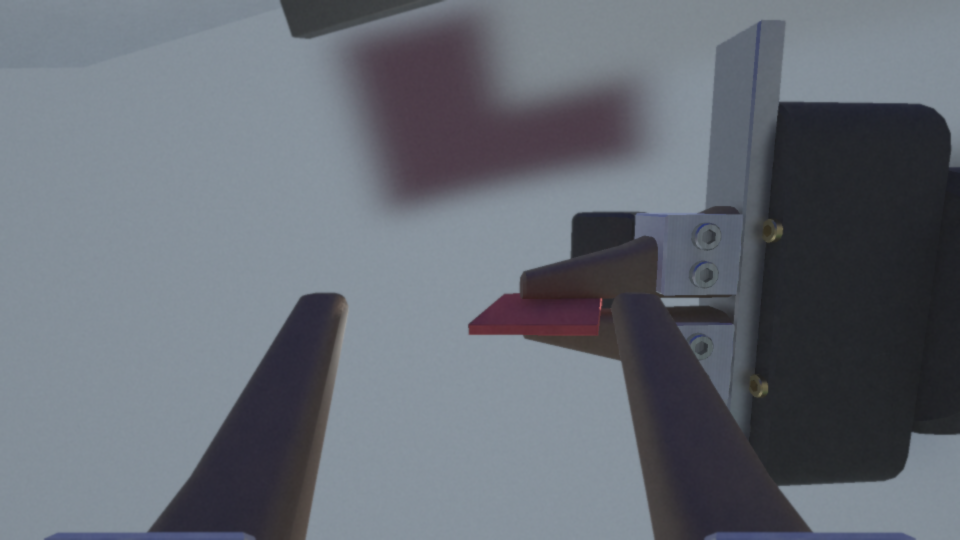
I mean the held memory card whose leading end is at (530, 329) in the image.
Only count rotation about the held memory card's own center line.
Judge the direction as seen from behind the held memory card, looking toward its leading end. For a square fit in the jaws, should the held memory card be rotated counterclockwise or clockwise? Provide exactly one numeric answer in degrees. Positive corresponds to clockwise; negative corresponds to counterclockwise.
-4
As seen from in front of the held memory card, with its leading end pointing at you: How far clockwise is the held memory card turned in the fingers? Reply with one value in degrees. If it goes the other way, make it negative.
-4
